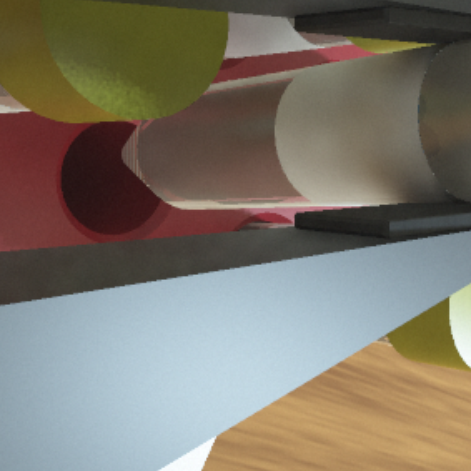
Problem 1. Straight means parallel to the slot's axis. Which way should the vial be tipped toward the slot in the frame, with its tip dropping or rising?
rising
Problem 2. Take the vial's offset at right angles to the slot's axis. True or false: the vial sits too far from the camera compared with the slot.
True
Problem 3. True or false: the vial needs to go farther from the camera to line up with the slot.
False
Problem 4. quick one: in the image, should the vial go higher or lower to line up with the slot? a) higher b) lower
b
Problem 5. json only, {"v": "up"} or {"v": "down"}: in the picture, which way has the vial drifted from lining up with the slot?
{"v": "up"}
